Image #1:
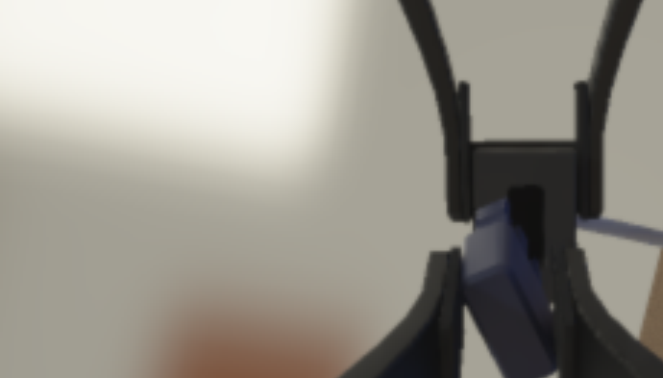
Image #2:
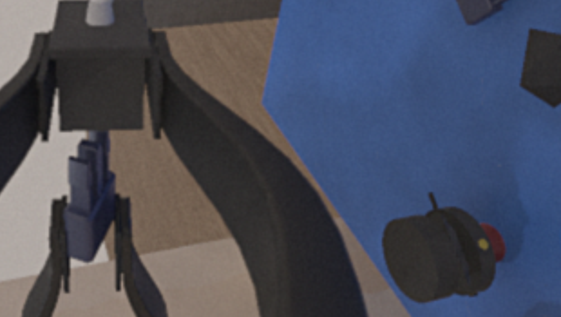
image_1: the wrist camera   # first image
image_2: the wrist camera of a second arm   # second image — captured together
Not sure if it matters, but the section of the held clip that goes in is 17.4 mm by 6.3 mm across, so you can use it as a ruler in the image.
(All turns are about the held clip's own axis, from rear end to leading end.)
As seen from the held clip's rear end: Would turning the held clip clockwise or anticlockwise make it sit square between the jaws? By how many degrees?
Clockwise, 24°
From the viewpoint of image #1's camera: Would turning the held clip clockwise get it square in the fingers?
Yes
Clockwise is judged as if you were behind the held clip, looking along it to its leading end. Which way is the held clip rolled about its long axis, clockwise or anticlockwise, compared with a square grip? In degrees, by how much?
Anticlockwise, 24°
